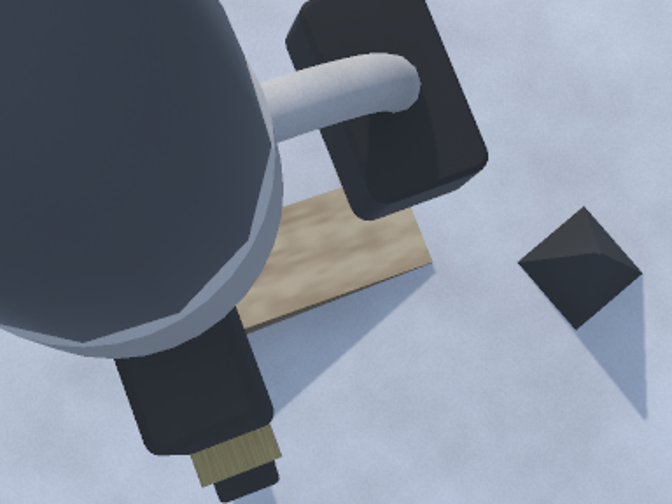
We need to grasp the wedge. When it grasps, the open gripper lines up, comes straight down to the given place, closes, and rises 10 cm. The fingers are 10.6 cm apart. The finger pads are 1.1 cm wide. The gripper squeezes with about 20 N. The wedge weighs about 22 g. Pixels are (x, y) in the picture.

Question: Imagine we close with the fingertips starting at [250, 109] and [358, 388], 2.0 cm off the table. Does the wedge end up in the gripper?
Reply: No.
